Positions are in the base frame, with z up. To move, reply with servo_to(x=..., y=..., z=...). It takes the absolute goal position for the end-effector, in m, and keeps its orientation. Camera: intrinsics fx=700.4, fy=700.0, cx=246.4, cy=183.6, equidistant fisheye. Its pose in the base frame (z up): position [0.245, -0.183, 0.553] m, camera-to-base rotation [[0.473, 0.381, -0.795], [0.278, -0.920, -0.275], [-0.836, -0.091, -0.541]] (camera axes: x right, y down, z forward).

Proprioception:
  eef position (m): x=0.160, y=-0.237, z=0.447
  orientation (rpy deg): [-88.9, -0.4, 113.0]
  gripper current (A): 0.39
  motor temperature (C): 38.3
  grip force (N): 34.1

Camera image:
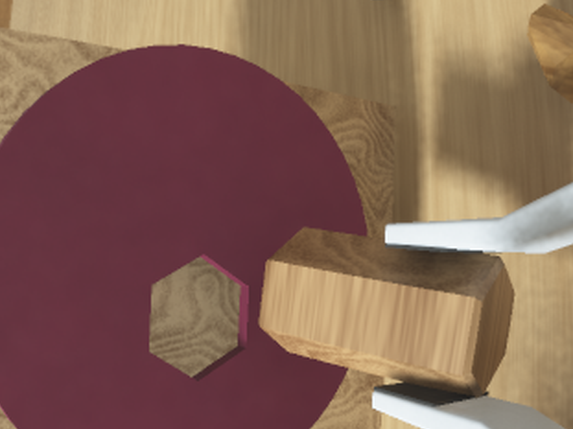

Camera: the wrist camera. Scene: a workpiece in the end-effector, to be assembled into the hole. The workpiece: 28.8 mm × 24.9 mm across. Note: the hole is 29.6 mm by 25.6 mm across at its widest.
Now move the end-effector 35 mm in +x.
servo_to(x=0.195, y=-0.237, z=0.447)

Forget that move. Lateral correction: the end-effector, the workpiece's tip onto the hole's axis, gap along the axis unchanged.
servo_to(x=0.163, y=-0.244, z=0.463)
